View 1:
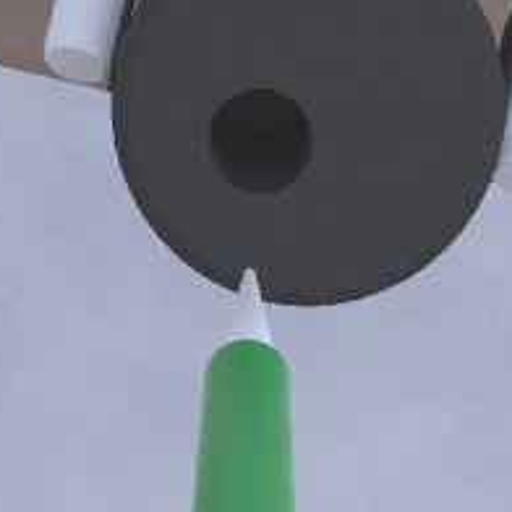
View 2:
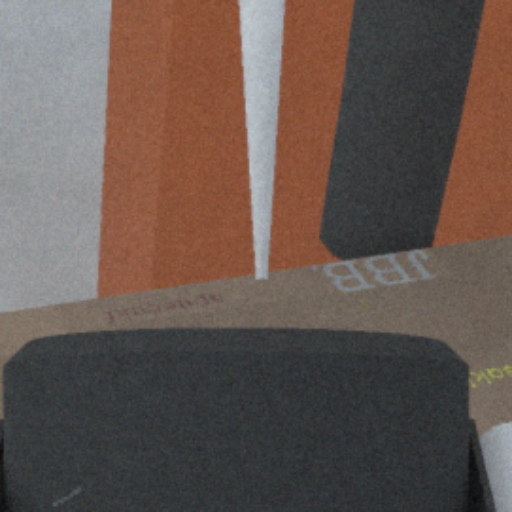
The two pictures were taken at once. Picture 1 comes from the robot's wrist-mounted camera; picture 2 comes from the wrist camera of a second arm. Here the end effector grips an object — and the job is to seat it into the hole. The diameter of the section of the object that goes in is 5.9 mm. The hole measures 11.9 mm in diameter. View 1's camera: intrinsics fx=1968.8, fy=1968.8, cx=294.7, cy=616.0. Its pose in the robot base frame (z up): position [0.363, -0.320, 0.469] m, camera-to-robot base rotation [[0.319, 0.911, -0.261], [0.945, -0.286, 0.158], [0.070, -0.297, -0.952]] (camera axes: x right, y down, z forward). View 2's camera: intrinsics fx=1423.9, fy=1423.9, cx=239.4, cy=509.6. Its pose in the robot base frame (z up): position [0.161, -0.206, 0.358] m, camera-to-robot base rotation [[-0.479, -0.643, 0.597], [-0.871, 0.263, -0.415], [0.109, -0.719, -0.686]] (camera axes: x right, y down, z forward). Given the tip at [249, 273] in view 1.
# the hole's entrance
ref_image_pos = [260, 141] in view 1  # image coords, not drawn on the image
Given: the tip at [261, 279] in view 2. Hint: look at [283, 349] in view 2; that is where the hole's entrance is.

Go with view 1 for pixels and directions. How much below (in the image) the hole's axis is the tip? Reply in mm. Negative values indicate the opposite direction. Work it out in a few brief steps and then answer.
Tip at [249, 273], hole at [260, 141]
Gap along the axis ≈ 8.6 mm
Pushed straight in, it lands at [250, 254]
Its miss has a component of 112.8 px toward the bottom of the picture
Scale that way ≈ 8.69 px/mm
Offset = 112.8 / 8.69 = 13.0 mm
Answer: +13.0
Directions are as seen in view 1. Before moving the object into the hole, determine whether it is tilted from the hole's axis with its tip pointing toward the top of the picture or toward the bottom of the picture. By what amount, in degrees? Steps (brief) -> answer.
Tip at [249, 273]
50 mm back along its center line: [246, 419]
If it were straight, that would be at [245, 417]
The difference has a component of 2.1 px toward the bottom of the picture
At about 10.68 px/mm, that's 2.1 / 10.68 = 0.2 mm
Its rear end leans asin(0.2 / 50) = 0° that way
Answer: 0°
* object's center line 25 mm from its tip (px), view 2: [261, 48]
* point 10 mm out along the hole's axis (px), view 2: [284, 249]
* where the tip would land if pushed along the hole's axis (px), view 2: [261, 358]
